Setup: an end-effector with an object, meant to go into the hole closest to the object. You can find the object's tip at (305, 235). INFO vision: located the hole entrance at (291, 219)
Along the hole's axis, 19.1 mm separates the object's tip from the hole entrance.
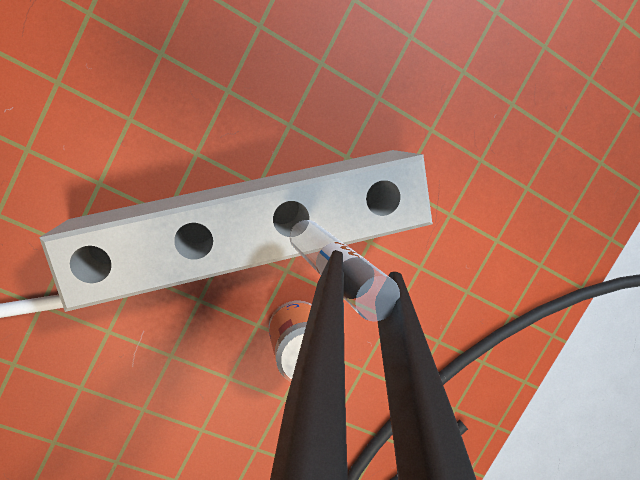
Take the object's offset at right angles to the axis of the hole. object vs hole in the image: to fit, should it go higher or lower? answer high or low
high

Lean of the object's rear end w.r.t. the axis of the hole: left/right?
Right

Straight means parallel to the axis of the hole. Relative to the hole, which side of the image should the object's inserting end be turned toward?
Right

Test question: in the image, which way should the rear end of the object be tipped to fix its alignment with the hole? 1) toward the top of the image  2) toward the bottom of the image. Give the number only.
1

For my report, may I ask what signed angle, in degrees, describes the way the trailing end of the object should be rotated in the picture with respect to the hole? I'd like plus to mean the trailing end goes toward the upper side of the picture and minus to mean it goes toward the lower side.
+3°

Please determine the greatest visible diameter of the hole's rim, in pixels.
37

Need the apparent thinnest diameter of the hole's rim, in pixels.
36

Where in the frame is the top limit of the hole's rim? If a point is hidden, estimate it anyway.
(291, 200)

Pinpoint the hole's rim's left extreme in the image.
(272, 219)

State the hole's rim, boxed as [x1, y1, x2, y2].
[272, 200, 309, 237]

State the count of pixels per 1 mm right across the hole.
2.5

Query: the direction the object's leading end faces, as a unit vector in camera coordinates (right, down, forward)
[-0.32, -0.26, 0.91]

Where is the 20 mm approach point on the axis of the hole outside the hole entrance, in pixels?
(299, 229)

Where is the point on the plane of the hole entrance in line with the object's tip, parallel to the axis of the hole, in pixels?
(296, 225)

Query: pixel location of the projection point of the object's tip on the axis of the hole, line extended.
(298, 228)
